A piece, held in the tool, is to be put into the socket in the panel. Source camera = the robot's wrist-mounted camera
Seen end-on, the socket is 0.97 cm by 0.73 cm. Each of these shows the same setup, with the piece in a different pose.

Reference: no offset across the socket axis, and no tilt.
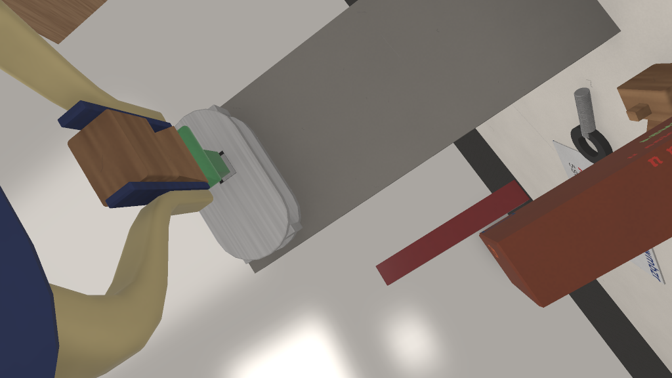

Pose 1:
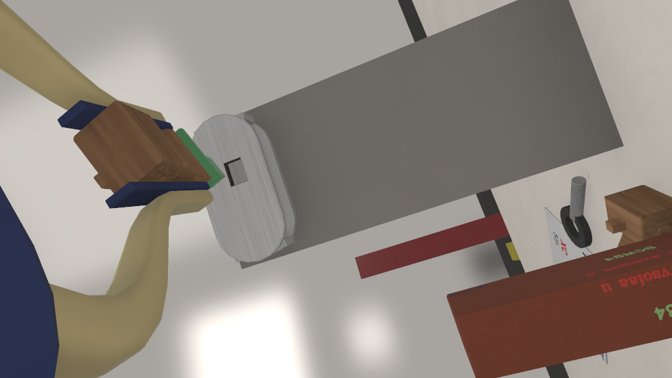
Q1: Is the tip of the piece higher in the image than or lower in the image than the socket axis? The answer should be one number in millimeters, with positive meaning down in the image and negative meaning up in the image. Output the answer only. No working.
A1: 0.8

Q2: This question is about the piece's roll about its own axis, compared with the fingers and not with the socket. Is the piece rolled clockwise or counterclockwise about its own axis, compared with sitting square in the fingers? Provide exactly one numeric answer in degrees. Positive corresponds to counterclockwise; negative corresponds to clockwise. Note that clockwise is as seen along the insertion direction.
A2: 7.0

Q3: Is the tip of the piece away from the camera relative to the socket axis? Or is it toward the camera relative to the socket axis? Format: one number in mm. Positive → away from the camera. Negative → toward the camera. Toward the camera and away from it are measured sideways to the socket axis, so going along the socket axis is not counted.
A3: 2.2

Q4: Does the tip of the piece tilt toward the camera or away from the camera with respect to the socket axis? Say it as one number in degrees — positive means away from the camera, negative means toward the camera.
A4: 5.4

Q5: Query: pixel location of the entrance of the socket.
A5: [235, 172]

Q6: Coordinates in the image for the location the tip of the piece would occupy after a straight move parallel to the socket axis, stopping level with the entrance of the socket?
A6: [230, 173]

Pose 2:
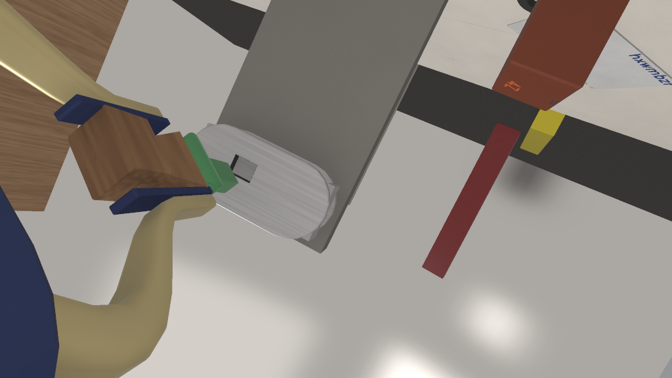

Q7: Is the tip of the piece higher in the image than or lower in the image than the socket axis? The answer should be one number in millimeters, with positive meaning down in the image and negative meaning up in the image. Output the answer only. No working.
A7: 3.8

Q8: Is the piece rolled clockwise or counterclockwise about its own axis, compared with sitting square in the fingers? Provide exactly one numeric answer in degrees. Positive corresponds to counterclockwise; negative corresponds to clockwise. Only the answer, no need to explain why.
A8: 0.2

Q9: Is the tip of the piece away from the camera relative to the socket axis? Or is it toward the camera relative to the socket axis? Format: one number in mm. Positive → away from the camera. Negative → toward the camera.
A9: 1.8

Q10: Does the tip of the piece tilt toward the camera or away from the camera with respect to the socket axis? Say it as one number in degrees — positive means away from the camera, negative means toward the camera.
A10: -7.3

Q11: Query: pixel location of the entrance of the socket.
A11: [242, 168]

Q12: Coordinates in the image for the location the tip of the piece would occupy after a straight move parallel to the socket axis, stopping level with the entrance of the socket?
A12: [237, 178]

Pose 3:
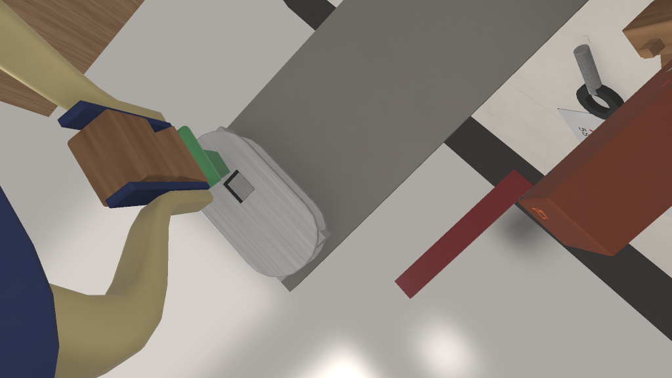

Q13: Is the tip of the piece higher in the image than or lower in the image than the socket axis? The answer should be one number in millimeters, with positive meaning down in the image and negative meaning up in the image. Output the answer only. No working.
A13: -6.3

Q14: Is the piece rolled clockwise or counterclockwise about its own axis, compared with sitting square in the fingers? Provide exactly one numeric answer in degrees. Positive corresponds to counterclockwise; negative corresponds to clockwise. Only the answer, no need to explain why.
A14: 0.0

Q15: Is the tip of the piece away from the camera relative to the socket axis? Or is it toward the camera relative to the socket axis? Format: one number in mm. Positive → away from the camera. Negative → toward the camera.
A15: 8.7

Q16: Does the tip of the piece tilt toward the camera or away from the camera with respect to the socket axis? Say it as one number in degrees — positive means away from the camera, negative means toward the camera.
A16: 0.3

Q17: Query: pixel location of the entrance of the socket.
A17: [238, 186]

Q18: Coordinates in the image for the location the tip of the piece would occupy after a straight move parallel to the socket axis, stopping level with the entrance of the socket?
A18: [218, 167]

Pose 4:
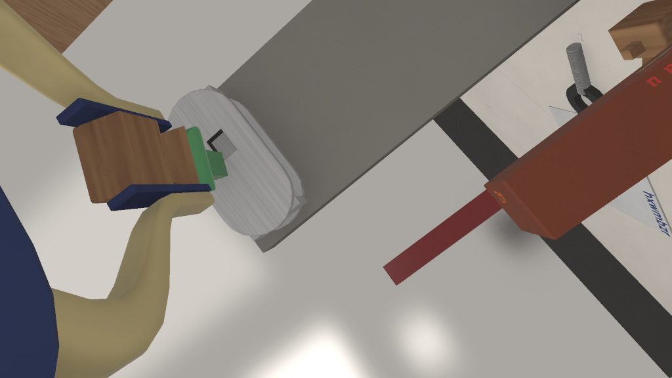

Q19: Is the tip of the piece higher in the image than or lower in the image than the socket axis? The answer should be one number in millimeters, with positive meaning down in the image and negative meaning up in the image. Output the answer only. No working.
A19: 7.9

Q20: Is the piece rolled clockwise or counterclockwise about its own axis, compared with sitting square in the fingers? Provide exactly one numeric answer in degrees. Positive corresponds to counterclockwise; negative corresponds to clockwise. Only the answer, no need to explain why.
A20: -17.8

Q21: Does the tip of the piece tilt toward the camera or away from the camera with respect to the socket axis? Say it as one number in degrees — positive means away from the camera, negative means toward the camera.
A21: 0.0

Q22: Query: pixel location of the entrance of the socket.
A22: [221, 145]

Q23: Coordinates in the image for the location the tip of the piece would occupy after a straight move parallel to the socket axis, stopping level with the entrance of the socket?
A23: [221, 167]

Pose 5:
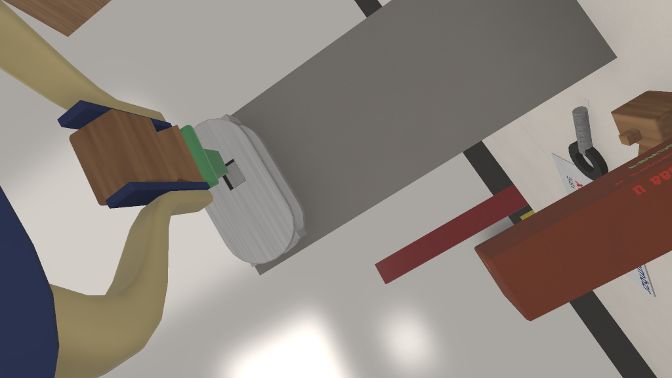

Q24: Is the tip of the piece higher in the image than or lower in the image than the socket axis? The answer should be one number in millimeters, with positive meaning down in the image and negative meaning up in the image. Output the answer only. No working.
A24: -2.9

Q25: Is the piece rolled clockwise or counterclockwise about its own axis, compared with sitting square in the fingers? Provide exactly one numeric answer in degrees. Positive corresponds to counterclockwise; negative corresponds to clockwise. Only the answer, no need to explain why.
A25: -6.8

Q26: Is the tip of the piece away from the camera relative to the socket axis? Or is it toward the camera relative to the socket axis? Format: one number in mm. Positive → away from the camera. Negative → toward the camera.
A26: 1.1

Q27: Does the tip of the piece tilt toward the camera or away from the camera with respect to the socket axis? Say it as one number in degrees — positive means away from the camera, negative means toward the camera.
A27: 0.8

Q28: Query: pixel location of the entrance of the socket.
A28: [231, 174]

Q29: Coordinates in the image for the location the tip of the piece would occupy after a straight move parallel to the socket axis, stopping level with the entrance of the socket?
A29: [229, 167]

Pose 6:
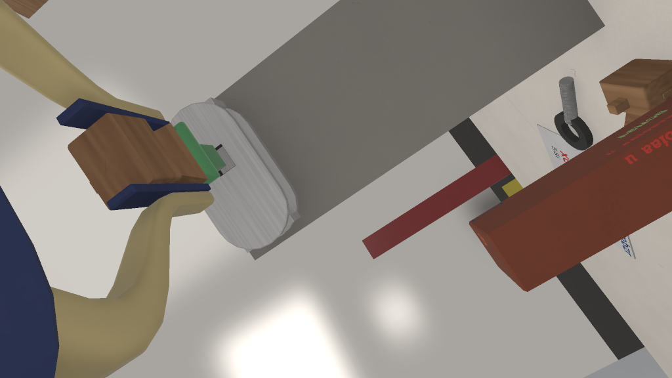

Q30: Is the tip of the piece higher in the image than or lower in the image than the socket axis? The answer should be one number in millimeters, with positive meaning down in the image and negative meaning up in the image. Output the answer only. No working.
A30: 0.0

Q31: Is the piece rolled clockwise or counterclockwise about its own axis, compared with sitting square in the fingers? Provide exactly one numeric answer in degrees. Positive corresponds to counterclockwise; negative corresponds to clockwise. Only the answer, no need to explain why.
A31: 0.0

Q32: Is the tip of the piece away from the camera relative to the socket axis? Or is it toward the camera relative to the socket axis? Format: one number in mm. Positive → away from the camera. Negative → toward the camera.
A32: 0.2

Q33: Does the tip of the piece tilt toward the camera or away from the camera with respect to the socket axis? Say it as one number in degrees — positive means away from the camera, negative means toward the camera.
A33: 0.5

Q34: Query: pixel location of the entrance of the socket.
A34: [220, 160]

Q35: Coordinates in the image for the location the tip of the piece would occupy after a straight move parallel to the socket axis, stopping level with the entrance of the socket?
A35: [220, 160]

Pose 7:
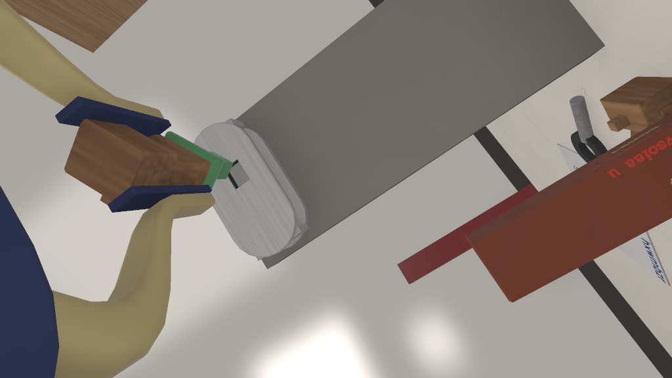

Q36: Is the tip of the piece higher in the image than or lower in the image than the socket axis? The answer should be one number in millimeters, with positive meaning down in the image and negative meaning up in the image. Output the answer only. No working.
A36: -3.2

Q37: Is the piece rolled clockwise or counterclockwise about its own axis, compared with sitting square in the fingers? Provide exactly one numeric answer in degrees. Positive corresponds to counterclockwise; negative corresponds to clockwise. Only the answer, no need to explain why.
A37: 29.1

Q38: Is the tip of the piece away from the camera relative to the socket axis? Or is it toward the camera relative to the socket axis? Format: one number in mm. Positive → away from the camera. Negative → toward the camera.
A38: -4.2

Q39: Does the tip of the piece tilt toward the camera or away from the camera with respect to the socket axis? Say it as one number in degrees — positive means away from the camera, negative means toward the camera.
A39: 0.9

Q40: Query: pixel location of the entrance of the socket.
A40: [236, 174]

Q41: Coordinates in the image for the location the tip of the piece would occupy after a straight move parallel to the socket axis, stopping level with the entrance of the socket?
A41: [245, 167]
